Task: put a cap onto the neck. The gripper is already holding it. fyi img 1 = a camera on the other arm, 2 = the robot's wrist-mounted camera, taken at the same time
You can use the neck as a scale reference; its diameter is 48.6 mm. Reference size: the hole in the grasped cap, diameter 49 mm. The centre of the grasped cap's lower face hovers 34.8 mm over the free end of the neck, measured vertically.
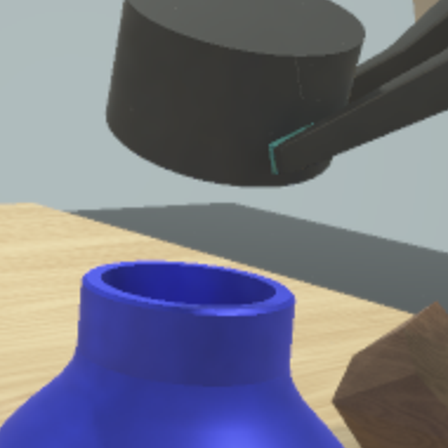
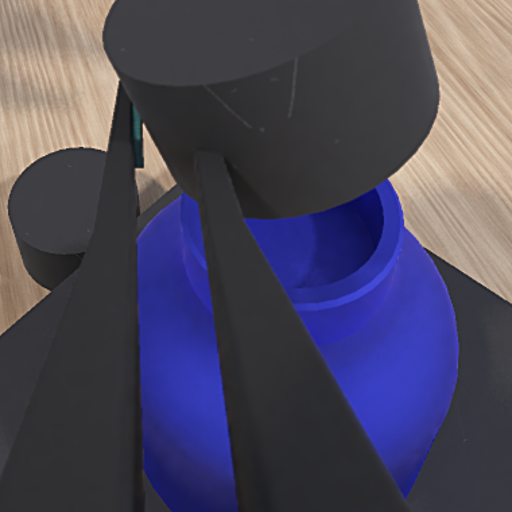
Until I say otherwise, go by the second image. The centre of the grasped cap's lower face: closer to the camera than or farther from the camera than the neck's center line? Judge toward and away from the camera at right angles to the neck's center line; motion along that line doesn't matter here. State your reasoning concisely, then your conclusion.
The second image: bottom at [294, 111], neck at [290, 206]
The first image: bottom at [218, 132], neck at [187, 283]
Let g be the gap along the axis, d the offset away from the second image's camera, and s the offset to the right in the second image
s ≈ -0.9 mm
In the second image it looks 17.3 mm out along the axis: 0.59 g + 0.8 d = 17.3
In the first image it looks 34.3 mm out along the axis: 0.98 g - 0.1 d + 0.19 s = 34.3
Solving: g = 34.8 mm, d = -4.0 mm
So: closer

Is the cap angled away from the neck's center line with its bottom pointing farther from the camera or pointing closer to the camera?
closer

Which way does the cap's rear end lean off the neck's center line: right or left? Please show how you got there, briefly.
Bottom at [294, 111]
20 mm back along its center line: [260, 27]
If it were straight, that would be at [302, 29]
The difference has a component of 41.6 px left
At about 5.95 px/mm, that's 41.6 / 5.95 = 7.0 mm
Its rear end leans asin(7.0 / 20) = 20° that way, so its bottom points right
So: left
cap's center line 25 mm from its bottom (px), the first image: [240, 28]
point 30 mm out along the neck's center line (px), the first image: [197, 152]
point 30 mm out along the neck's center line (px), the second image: [299, 112]
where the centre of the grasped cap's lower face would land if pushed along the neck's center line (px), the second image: [284, 221]
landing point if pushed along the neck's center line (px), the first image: [206, 283]
